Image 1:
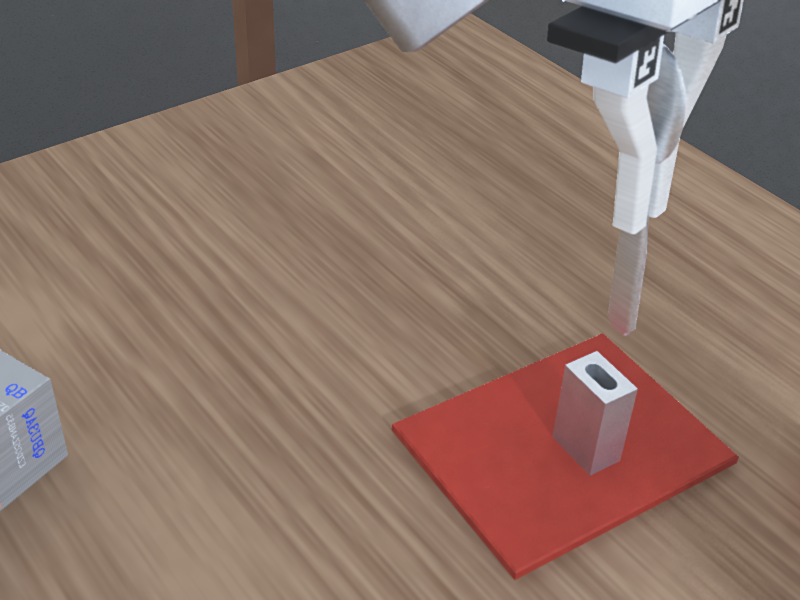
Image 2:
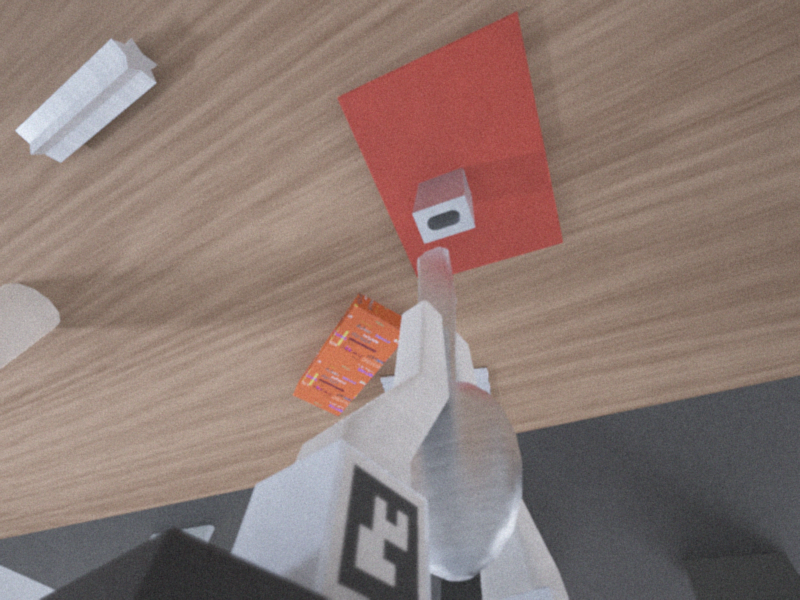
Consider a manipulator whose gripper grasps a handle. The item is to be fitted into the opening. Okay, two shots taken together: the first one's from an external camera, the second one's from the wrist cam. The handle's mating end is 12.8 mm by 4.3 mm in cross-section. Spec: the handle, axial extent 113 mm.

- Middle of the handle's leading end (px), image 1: (620, 330)
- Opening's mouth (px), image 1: (601, 376)
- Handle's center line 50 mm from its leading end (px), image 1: (636, 215)
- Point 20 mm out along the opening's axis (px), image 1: (609, 338)
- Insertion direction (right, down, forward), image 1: [-0.03, 0.76, 0.65]
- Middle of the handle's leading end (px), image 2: (432, 252)
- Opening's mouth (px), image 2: (443, 220)
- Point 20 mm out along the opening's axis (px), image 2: (442, 240)
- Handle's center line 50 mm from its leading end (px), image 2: (439, 329)
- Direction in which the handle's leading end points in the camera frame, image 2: [0.03, -0.56, 0.83]
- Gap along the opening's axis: 27.6 mm
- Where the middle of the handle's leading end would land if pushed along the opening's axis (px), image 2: (435, 223)
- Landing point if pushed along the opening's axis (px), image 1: (608, 383)

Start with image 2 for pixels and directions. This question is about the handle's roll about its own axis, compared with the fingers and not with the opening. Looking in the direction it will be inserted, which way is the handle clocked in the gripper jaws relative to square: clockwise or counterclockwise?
Clockwise

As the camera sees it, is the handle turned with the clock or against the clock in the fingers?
with

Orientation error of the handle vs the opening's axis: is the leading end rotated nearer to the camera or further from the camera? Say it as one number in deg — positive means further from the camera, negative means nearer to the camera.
+1

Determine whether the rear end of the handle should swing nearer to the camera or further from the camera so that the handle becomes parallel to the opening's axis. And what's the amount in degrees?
Further, 1°

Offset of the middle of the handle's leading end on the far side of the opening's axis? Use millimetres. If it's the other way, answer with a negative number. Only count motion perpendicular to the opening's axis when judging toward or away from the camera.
+1.9
